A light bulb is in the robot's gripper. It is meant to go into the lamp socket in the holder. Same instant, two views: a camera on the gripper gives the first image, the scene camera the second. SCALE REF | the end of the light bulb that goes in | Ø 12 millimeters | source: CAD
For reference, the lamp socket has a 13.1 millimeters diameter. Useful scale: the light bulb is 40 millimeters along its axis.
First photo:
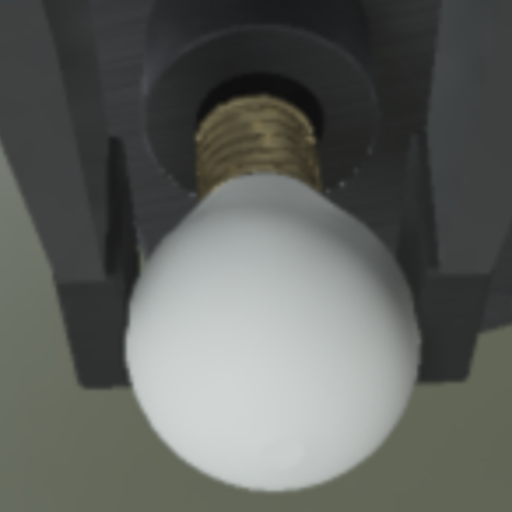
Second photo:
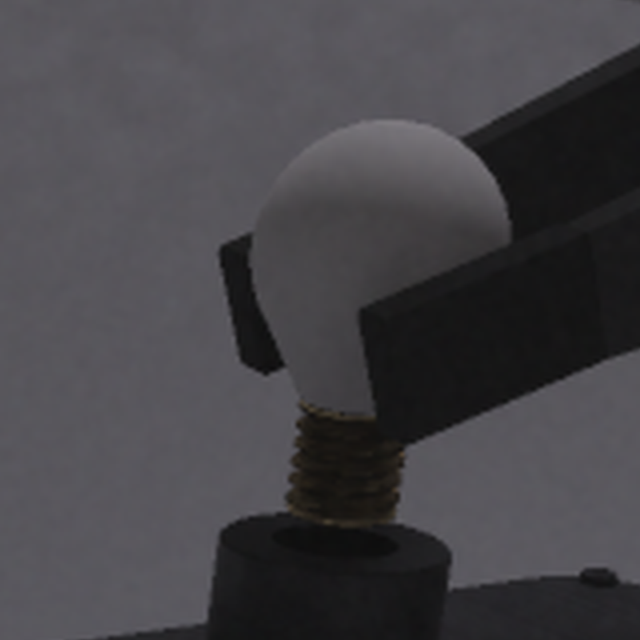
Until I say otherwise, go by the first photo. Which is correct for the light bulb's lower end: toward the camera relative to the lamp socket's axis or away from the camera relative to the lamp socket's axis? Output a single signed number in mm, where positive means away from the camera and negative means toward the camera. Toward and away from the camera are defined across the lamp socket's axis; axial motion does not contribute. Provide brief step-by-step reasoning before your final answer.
The first photo: leading end at (254, 139), lamp socket at (260, 123)
The second photo: leading end at (340, 512), lamp socket at (335, 541)
Let g be the gap along the axis, d the offset away from the first photo's camera, and s the offset to the right in the first photo
s ≈ -0.6 mm
In the first photo it looks 1.5 mm out along the axis: 0.63 g + 0.78 d = 1.5
In the second photo it looks 3.1 mm out along the axis: 0.97 g - 0.13 d - 0.22 s = 3.1
Solving: g = 3.0 mm, d = -0.5 mm
Answer: -0.5
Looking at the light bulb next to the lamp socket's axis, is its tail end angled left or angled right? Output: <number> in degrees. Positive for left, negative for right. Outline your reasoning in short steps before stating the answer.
Leading end at (254, 139)
30 mm back along its center line: (274, 363)
If it were straight, that would be at (262, 360)
The difference has a component of 11.7 px right
At about 11.63 px/mm, that's 11.7 / 11.63 = 1.0 mm
Its tail end leans asin(1.0 / 30) = 2° that way, so its leading end points left
Answer: -2
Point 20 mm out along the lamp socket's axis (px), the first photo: (265, 259)
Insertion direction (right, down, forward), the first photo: [0.03, -0.58, 0.81]
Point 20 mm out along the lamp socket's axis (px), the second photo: (363, 350)
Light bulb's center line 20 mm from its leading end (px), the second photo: (369, 321)
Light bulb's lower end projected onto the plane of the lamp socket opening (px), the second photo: (336, 539)
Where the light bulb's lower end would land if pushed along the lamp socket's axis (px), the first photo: (254, 120)
